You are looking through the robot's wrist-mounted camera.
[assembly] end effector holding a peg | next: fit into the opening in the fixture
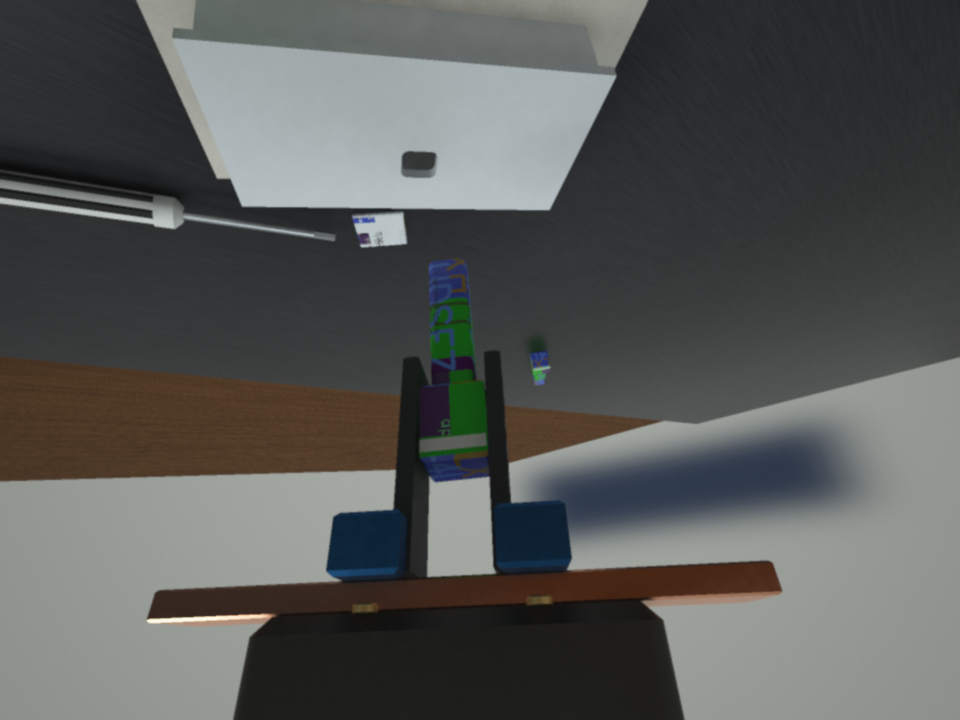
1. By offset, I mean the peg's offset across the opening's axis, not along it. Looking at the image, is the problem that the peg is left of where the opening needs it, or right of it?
It's right of it.
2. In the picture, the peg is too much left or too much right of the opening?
Too much right
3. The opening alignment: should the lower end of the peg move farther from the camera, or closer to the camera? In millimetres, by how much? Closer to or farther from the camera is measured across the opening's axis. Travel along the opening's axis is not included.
closer, 1.4 mm
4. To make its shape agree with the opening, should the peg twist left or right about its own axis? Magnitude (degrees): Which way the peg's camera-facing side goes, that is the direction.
right, 15°
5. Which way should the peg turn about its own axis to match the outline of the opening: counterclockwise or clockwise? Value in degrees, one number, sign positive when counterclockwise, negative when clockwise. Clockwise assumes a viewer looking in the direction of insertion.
-15
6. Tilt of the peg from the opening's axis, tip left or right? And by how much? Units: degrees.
right, 4°
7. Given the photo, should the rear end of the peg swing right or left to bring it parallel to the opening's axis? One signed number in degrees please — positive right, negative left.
4
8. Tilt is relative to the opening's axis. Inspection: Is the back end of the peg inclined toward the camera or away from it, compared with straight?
The back end is inclined 13° toward the camera.
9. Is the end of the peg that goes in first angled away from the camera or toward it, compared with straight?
away
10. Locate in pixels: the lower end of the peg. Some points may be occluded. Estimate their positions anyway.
(449, 271)
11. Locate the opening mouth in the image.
(419, 165)
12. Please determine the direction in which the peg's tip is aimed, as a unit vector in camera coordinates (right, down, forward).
[-0.07, -0.84, 0.54]
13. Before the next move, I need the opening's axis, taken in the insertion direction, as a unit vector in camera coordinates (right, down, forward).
[-0.14, -0.93, 0.34]
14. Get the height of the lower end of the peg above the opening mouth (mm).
42.9 mm
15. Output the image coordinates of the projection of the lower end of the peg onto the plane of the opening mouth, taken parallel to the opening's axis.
(435, 166)
